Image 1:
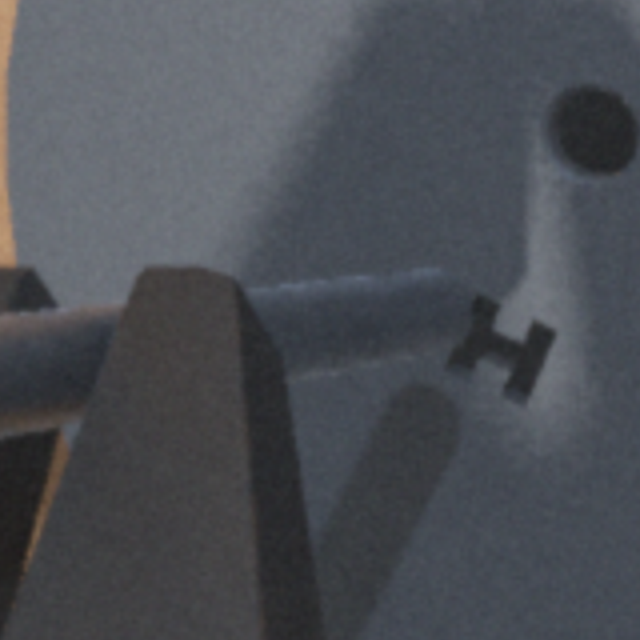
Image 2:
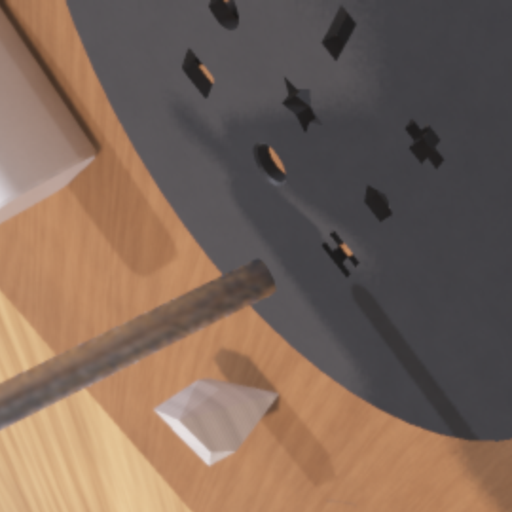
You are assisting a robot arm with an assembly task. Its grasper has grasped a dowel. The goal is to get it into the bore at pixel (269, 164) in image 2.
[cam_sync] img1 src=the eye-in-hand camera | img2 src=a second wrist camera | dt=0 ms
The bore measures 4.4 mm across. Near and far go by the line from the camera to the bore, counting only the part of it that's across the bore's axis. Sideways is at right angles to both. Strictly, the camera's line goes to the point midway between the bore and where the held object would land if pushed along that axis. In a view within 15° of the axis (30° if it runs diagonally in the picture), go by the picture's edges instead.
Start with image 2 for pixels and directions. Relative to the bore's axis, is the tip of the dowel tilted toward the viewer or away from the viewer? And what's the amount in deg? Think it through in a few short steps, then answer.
If it were straight, the dowel would be seen about 65° from end-on
It's seen about 70° from end-on
Its tail end leans 70 - 65 = 5° away from the viewer, so its tip points toward the viewer
So: toward, 5°
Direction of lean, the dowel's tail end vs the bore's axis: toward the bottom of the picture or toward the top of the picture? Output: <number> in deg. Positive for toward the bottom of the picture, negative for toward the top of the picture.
-7
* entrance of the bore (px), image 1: (591, 135)
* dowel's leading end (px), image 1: (431, 311)
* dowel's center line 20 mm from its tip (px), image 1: (262, 336)
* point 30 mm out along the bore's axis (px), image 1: (376, 242)
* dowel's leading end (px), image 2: (265, 276)
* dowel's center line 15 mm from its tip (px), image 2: (137, 338)
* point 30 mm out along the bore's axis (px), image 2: (28, 311)
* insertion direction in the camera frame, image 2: [0.68, -0.57, 0.46]
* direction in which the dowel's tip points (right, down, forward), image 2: [0.78, -0.48, 0.41]
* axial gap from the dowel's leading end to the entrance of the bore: 7.5 mm
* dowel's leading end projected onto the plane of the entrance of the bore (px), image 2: (317, 241)
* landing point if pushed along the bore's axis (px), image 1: (482, 281)
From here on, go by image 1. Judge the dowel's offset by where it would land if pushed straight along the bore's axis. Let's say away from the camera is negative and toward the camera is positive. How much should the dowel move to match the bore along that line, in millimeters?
+8.6 mm
